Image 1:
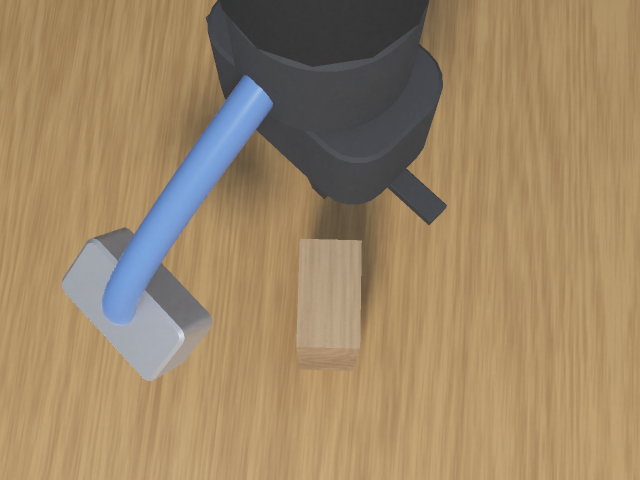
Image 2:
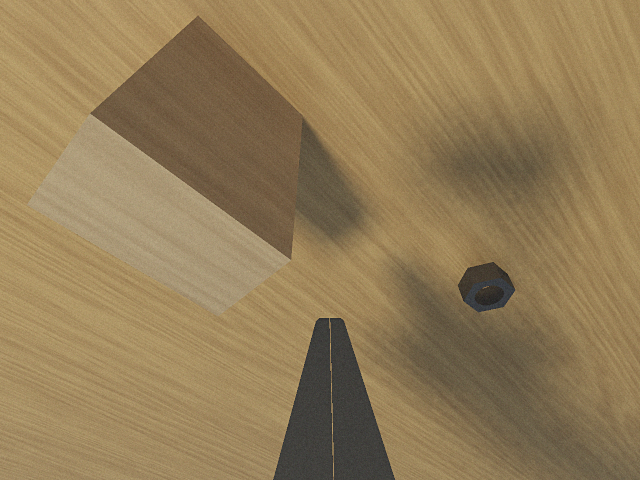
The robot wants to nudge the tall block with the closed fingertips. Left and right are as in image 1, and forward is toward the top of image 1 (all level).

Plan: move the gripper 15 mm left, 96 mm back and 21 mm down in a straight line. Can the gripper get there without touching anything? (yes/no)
no
